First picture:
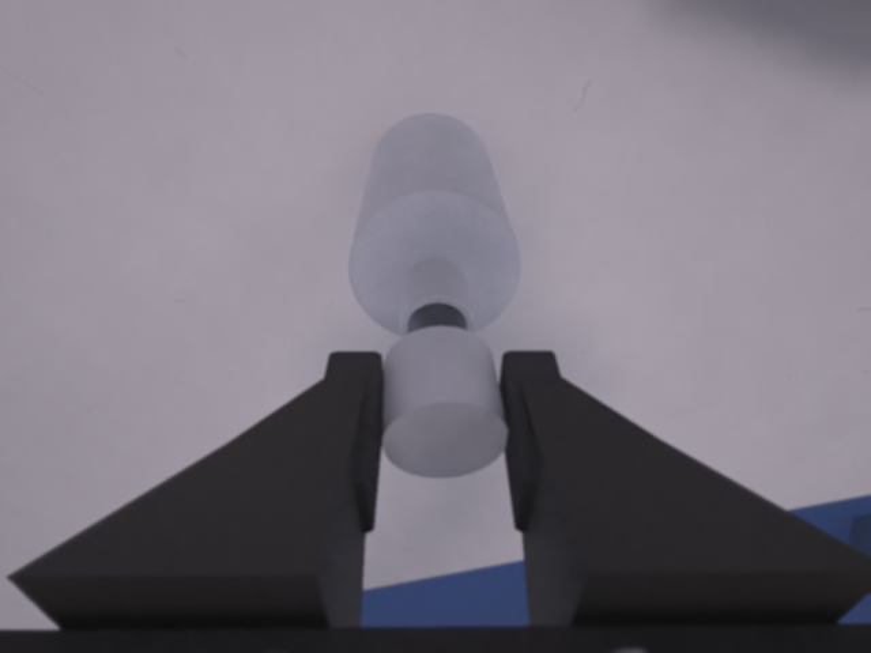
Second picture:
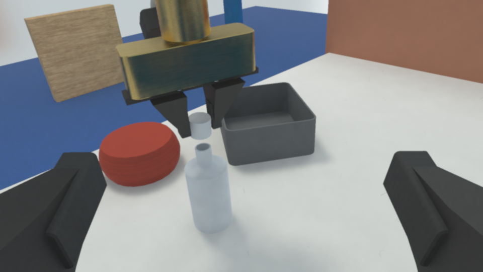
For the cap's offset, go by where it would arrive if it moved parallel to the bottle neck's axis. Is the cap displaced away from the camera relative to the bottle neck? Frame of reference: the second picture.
Yes

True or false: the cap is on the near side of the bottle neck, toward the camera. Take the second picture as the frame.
False

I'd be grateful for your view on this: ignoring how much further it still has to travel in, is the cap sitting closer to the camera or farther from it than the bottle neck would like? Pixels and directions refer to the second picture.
farther

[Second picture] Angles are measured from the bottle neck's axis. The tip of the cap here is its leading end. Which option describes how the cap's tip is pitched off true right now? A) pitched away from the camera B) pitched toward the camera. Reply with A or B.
A

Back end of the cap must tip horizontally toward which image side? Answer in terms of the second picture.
Left
